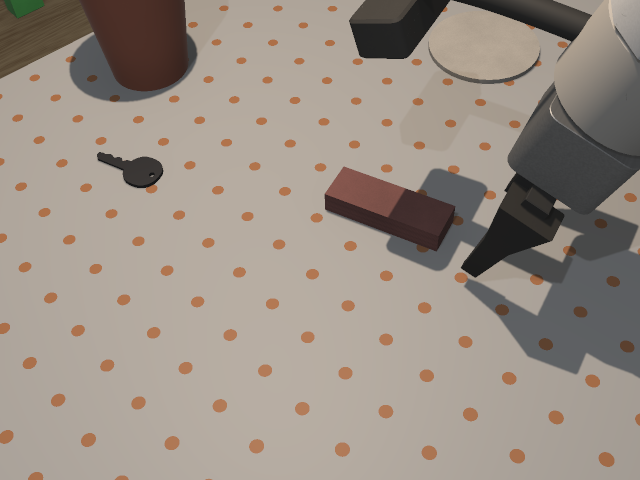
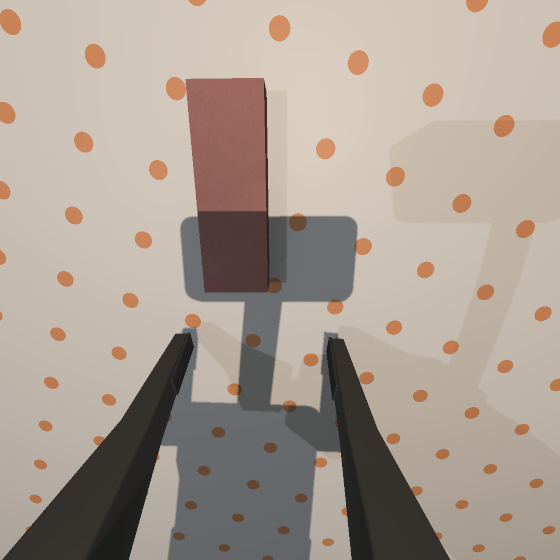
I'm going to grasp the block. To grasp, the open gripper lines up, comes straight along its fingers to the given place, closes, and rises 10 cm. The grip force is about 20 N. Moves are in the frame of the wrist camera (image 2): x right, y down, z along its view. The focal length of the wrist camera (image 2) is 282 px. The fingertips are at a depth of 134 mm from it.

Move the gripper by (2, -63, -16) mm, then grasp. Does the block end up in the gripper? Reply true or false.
true

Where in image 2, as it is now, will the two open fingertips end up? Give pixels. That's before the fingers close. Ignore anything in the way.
(186, 197) and (339, 201)

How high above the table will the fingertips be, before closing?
7 mm
